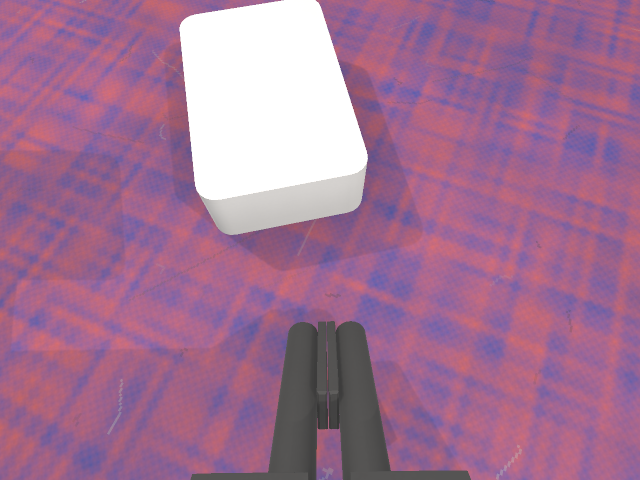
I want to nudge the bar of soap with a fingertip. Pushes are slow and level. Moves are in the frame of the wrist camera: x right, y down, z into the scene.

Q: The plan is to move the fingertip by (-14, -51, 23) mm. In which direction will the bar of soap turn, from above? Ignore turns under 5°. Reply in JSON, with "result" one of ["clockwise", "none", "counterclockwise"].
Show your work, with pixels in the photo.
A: The push goes from (326, 336) to (284, 172).
In the photo, it goes mostly up.
The center of mass is at (269, 110).
The push's line passes through the center of mass.
Pushing up, through the center of mass, slides it with almost no turn.
Answer: {"result": "none"}

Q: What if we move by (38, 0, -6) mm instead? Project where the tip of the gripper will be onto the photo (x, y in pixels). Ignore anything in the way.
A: (464, 341)

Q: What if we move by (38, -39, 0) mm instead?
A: (459, 199)

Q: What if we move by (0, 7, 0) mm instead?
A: (326, 359)

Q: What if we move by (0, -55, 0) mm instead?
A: (326, 143)
